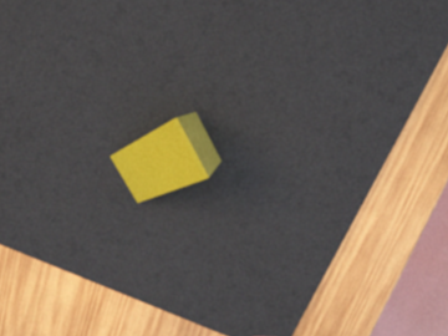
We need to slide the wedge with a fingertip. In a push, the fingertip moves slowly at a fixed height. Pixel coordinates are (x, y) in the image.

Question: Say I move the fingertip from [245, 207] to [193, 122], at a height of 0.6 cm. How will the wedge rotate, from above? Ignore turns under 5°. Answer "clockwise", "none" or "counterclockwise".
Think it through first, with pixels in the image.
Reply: In the image, it goes mostly up.
The center of mass is at [172, 156]. Projected to the push's height, it's at [176, 153].
The push's line passes right of the center of mass.
Pushing up, right of the center of mass, turns it counterclockwise.
Answer: counterclockwise
